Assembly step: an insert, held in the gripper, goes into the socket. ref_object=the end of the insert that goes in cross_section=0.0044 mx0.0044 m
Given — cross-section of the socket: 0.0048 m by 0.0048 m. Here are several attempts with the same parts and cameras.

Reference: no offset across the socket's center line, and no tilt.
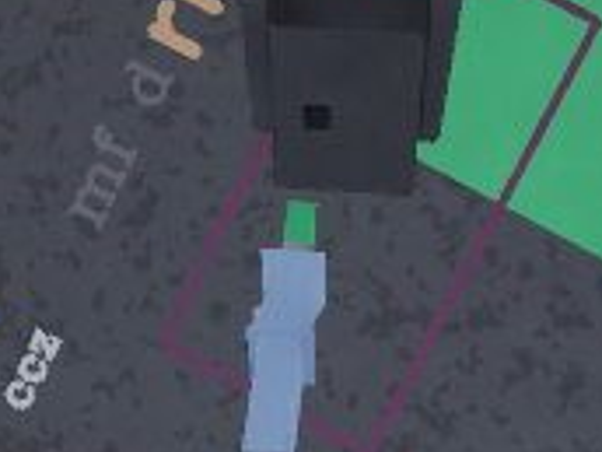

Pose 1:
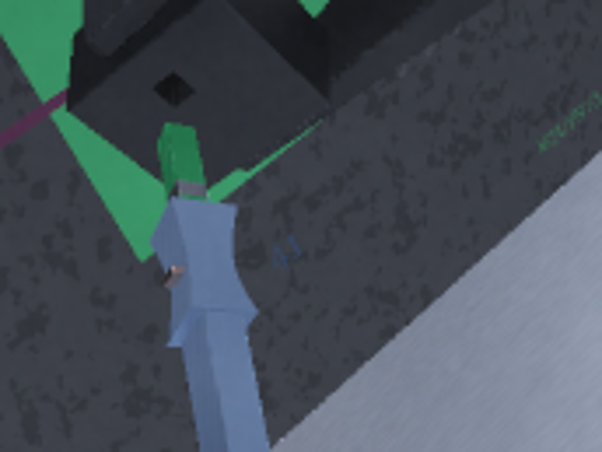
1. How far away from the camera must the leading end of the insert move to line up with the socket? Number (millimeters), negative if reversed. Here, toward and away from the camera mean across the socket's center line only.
1.9
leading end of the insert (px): (175, 134)

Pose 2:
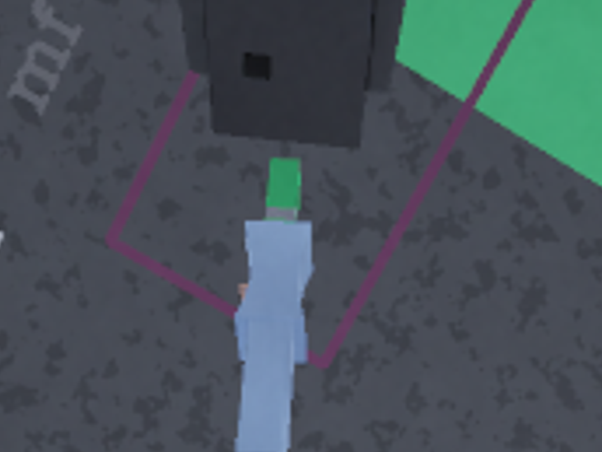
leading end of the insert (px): (285, 168)

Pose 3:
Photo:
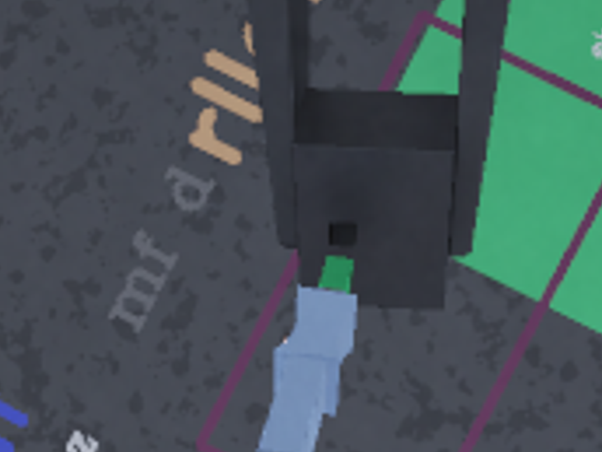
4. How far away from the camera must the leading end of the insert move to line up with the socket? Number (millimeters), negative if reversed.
-2.9
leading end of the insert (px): (340, 267)

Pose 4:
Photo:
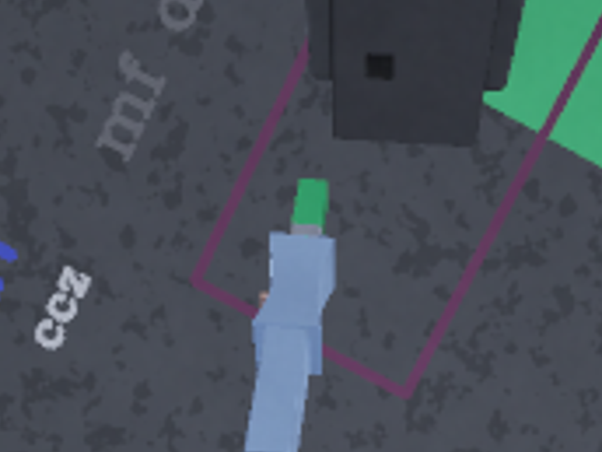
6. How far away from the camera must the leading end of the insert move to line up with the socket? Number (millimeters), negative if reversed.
-3.9
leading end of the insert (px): (314, 189)

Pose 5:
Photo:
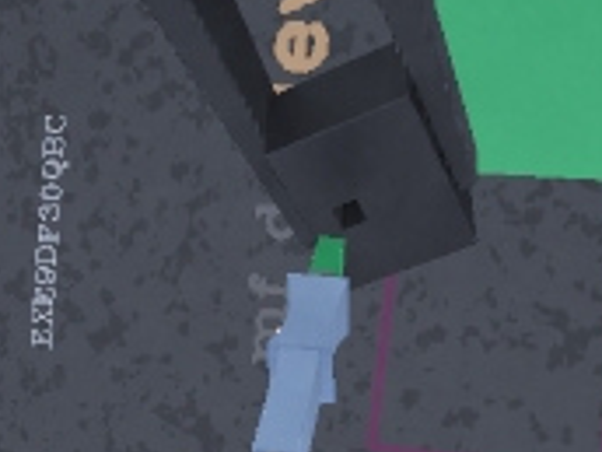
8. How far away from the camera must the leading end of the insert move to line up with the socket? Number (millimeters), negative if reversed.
1.1
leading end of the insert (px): (332, 248)

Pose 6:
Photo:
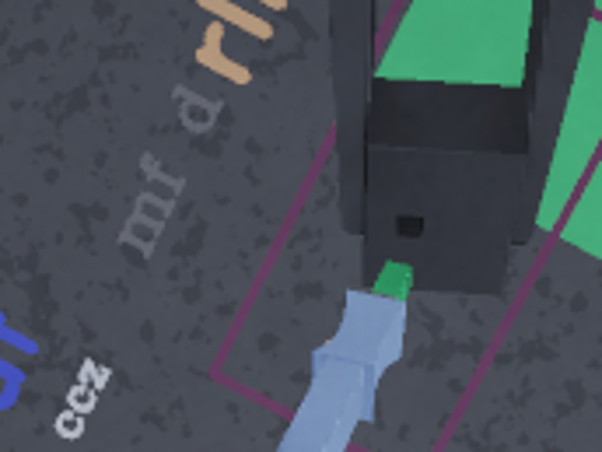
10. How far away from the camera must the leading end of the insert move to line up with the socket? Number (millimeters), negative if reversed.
-0.1
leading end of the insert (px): (399, 274)

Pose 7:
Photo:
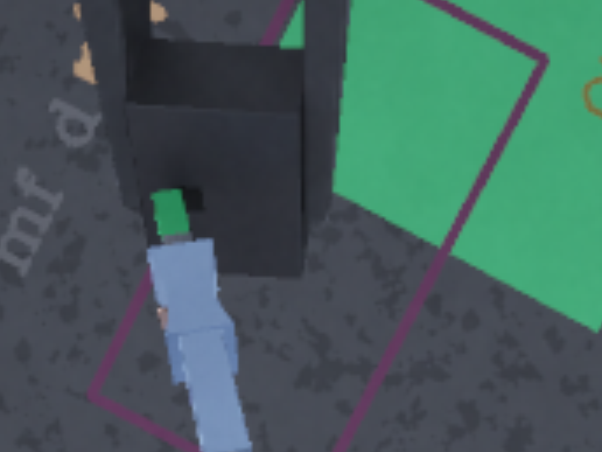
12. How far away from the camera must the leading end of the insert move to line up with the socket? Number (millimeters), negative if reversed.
0.5
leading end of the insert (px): (167, 201)
